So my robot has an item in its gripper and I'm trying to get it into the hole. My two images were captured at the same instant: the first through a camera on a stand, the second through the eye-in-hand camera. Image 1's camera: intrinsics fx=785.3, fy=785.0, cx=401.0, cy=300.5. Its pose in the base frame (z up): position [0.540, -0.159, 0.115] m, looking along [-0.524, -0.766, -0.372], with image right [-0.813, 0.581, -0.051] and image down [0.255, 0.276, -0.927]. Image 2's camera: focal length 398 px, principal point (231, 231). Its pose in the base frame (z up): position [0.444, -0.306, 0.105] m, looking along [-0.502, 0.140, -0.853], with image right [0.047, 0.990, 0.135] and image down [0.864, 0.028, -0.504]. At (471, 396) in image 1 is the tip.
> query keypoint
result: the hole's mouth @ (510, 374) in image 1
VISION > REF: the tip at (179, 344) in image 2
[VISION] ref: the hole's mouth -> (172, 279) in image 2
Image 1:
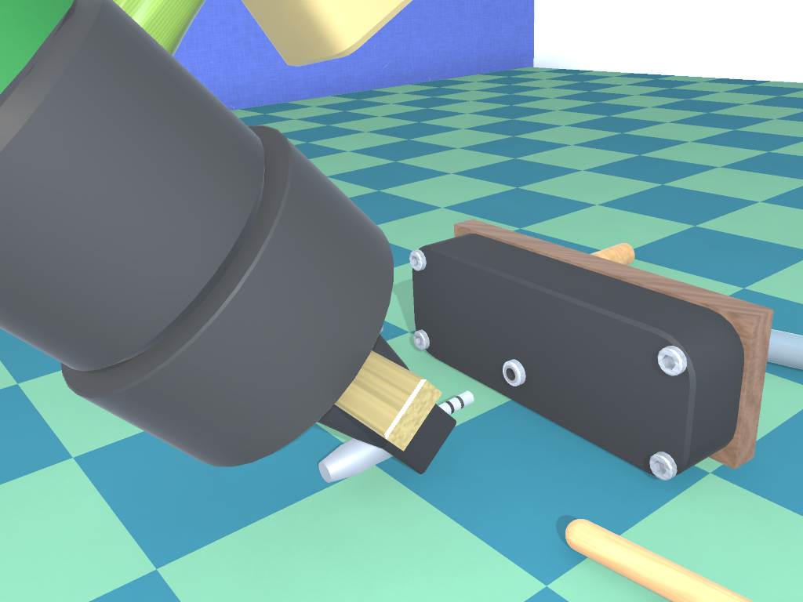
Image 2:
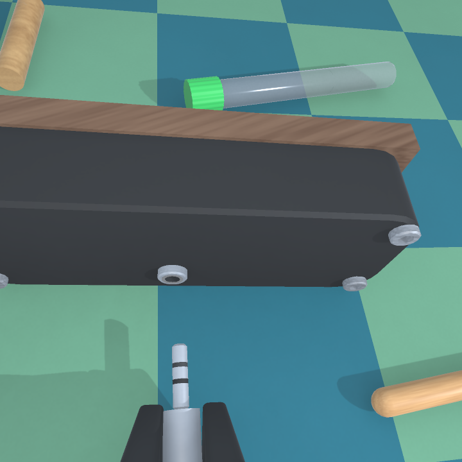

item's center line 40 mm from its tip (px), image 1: (350, 458)
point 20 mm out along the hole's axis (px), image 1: (456, 396)
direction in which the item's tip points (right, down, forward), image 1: [0.78, -0.32, 0.54]
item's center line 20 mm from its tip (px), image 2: (182, 441)
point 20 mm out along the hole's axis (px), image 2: (170, 360)
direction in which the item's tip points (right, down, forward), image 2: [-0.09, -0.89, 0.45]
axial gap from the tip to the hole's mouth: 16.4 mm
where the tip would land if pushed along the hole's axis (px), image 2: (180, 279)
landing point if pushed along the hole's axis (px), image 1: (515, 377)

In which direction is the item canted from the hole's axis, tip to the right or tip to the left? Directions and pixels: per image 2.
left

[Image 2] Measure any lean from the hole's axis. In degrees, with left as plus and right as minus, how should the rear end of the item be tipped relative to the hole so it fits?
+3°

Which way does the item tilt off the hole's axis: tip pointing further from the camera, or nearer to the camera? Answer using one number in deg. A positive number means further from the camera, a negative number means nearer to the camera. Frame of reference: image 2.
-3

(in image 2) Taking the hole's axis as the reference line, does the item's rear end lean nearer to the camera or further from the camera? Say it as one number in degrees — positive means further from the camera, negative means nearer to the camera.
3

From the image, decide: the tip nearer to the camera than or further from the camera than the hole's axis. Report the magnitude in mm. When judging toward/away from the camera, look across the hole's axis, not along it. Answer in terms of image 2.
further, 0.2 mm
